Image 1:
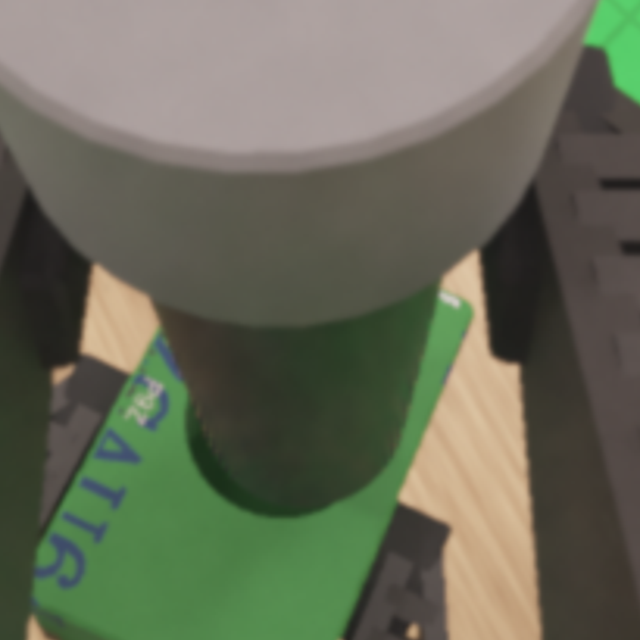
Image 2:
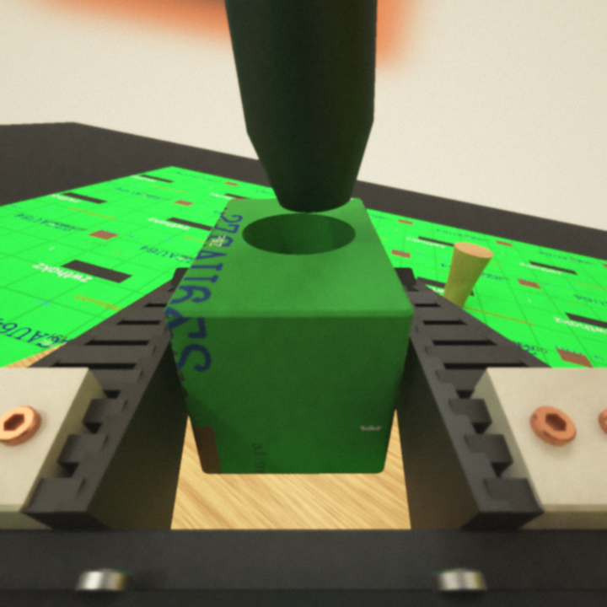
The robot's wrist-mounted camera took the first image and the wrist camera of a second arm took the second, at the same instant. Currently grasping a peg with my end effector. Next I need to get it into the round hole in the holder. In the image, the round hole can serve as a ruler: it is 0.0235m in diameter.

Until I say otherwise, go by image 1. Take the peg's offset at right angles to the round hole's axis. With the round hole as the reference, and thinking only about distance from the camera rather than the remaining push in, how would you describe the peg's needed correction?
Further from the camera
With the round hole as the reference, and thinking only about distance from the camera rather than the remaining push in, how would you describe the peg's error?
Closer to the camera than the target
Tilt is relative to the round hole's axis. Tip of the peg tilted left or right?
Right
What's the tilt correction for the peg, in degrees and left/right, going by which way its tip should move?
5.4° left
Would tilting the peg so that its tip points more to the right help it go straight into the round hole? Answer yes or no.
no
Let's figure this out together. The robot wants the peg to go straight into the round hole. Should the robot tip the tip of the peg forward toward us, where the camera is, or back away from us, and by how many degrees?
Forward toward us, 5.7 degrees.
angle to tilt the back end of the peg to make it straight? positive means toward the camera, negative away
-5.7°
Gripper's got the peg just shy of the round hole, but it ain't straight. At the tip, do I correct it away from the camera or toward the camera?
Toward
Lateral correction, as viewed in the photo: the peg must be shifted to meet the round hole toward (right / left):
Left
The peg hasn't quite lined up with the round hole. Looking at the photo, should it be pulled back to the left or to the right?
It should be pulled back to the left.
